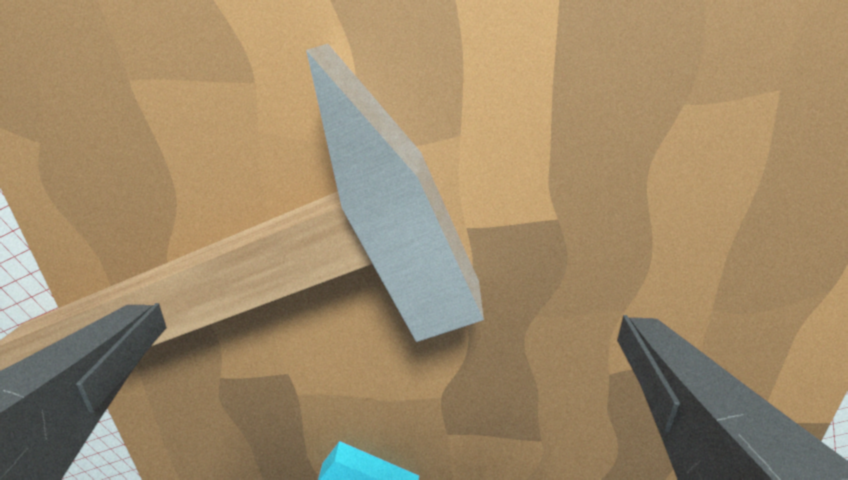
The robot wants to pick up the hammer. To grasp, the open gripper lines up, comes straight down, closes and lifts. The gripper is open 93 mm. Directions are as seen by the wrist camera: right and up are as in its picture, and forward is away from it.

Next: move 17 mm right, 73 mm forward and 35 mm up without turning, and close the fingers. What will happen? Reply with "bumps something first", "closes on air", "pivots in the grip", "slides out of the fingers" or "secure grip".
secure grip

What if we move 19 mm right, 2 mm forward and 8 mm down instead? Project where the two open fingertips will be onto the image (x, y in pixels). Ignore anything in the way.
[257, 353] and [706, 367]

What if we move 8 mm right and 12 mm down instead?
[201, 375] and [658, 389]

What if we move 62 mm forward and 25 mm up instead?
[267, 212] and [539, 217]

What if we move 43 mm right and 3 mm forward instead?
[371, 312] and [818, 323]
